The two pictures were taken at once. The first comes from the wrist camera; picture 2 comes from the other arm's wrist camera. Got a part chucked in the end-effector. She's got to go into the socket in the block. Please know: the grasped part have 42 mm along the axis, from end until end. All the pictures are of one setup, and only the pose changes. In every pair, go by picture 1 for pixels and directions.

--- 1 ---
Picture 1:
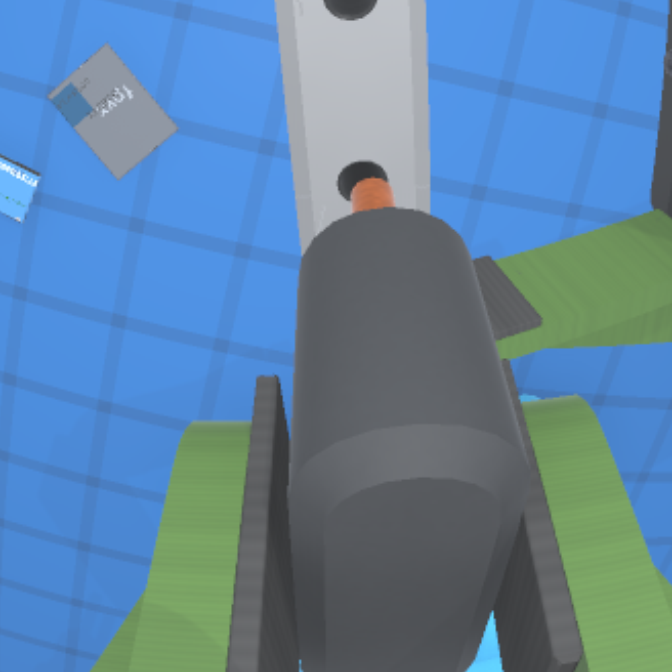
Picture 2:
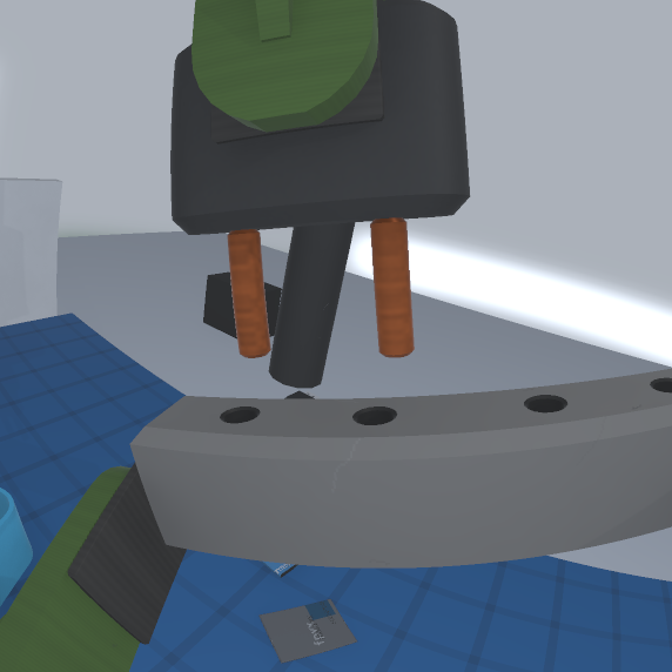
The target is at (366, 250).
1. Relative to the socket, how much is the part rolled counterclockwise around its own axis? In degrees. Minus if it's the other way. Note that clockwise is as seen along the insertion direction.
-4.1

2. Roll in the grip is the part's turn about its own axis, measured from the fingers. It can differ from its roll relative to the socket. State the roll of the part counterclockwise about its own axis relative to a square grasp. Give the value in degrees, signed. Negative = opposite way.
-4.1

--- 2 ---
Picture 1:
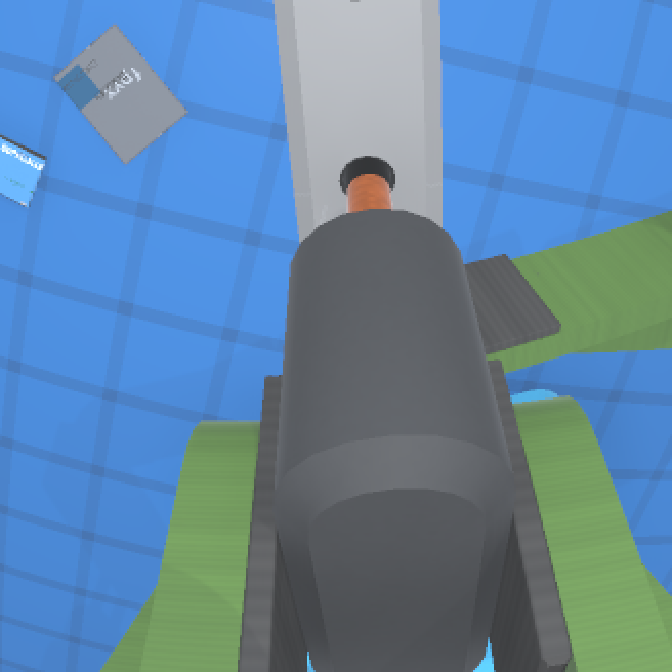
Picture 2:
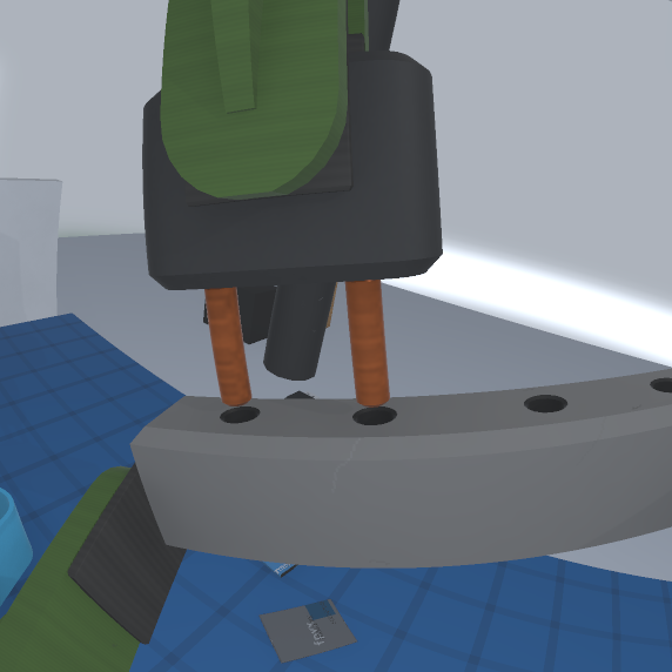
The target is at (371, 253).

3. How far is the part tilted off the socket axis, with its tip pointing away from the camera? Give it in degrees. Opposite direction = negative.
0.0

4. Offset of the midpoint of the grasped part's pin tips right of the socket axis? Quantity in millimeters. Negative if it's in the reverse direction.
0.0

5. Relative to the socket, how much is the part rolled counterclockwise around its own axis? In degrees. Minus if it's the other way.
0.0

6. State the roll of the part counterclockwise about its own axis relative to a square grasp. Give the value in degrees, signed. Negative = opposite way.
0.0

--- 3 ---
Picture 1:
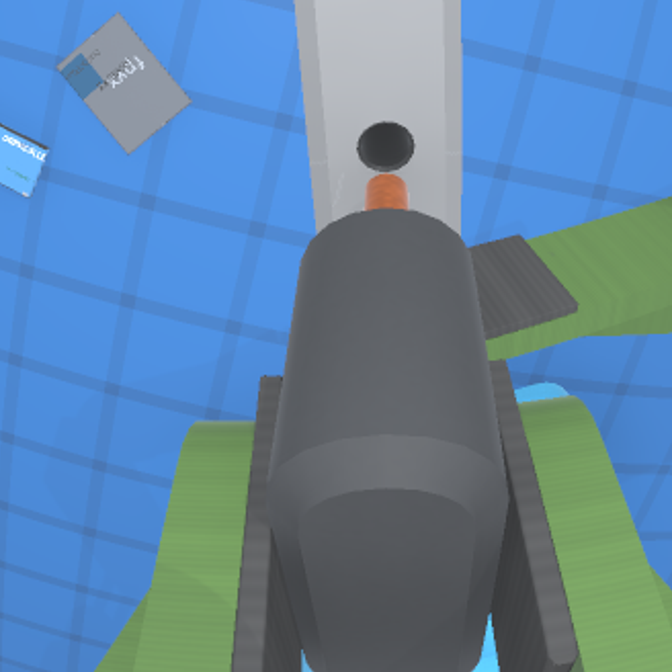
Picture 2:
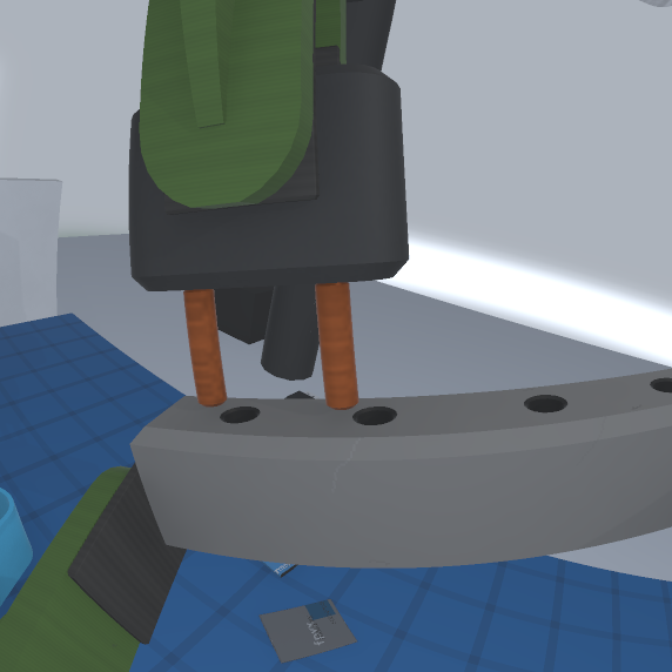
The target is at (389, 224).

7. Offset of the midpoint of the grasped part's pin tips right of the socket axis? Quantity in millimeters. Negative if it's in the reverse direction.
-0.4

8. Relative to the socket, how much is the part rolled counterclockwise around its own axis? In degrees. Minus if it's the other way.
0.0

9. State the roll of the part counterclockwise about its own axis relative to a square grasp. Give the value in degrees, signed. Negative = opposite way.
0.0

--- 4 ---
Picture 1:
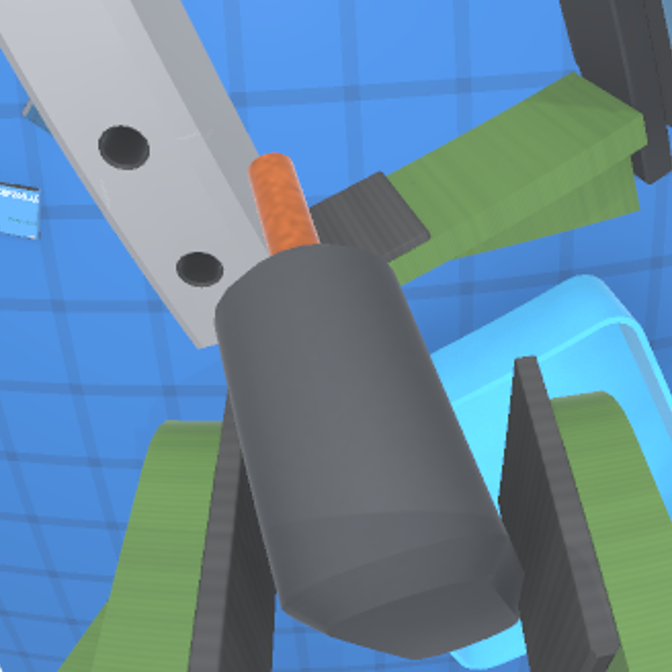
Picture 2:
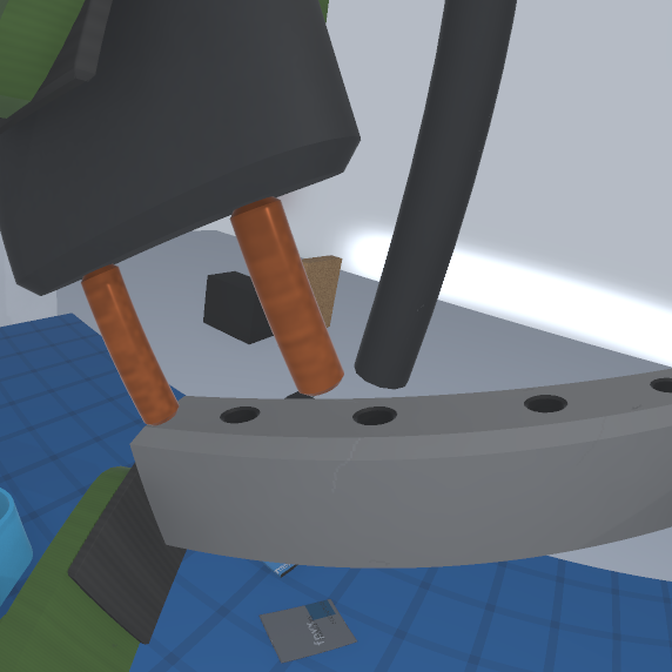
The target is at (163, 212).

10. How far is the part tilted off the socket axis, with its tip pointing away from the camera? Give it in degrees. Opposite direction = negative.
-8.8

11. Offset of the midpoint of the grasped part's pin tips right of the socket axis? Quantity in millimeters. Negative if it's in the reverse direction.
15.0

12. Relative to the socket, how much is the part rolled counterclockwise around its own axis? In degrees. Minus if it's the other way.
-2.6

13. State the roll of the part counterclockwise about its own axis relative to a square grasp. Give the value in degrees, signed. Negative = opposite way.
12.7

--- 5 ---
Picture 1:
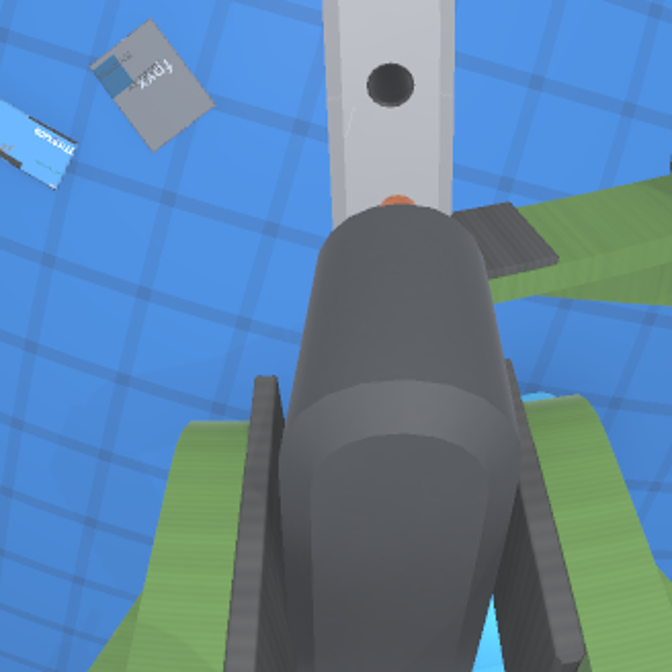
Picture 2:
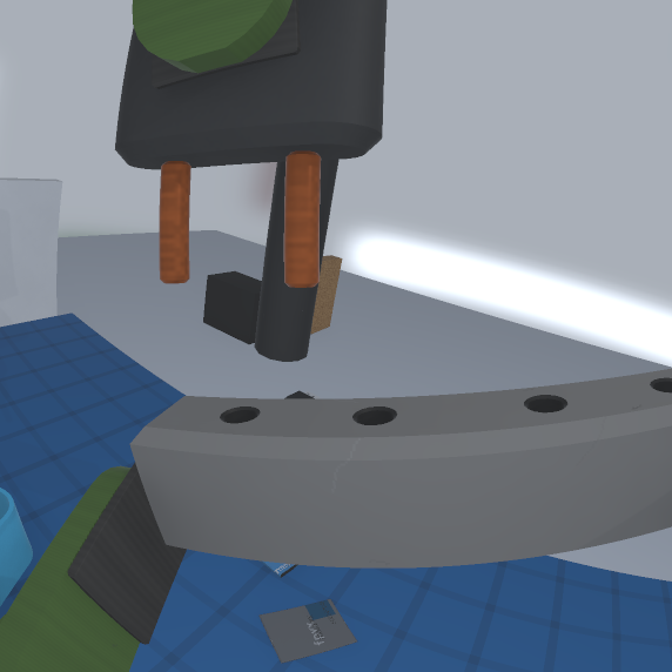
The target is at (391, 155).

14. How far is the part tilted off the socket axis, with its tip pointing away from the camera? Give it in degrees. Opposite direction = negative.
4.1

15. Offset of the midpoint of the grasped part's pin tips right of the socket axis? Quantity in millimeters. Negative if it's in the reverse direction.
-0.8

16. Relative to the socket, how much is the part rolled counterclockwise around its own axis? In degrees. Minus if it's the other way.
-2.2

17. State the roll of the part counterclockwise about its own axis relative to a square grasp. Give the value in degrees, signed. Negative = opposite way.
-4.1
